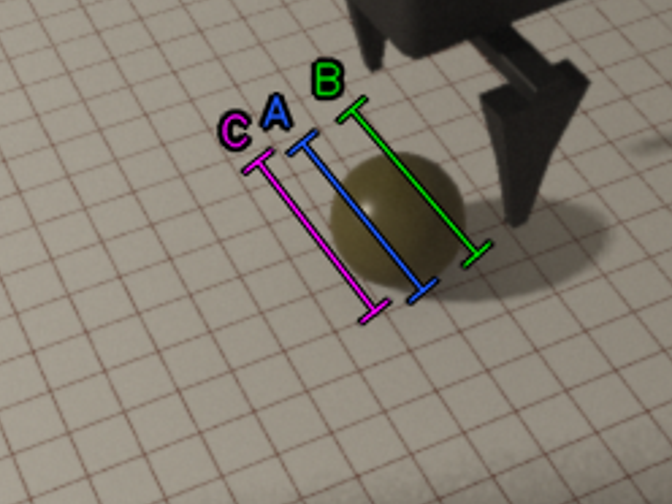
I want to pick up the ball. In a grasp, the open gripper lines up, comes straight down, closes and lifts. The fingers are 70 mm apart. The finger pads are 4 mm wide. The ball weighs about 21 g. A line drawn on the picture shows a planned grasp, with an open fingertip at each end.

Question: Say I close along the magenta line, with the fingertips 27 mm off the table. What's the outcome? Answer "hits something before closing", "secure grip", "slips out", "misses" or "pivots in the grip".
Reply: misses
